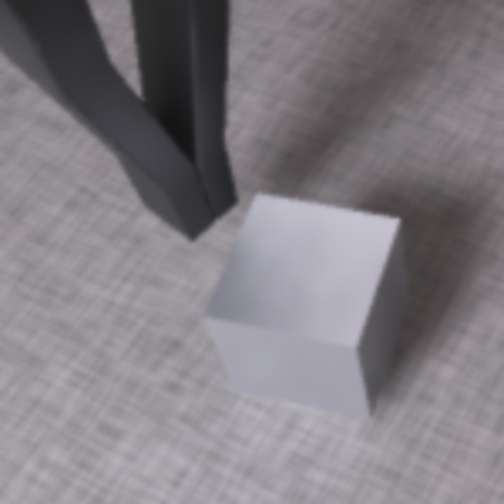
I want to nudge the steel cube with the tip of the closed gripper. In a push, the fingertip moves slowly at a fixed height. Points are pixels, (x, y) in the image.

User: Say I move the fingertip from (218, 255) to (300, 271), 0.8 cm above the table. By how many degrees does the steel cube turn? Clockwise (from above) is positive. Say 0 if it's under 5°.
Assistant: 28
